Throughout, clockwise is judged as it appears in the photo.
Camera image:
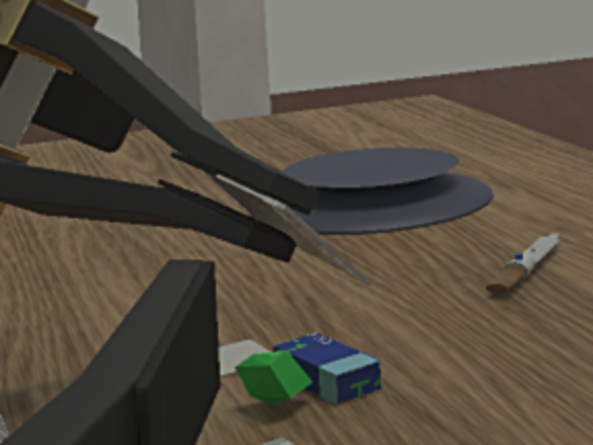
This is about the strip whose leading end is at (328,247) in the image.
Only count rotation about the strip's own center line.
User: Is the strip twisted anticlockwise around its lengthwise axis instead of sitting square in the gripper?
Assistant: no
